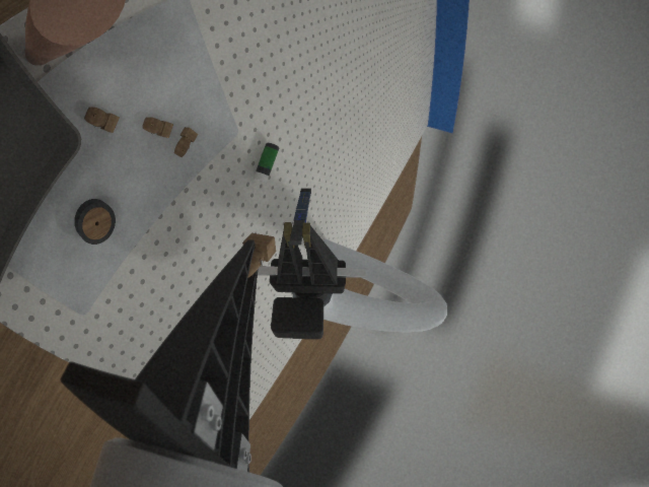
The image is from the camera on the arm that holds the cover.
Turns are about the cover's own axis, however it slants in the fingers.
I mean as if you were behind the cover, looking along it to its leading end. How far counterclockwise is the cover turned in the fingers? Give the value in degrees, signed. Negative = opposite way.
0
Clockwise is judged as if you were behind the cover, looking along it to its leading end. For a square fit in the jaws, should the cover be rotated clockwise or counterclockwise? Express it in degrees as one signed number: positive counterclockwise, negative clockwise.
0
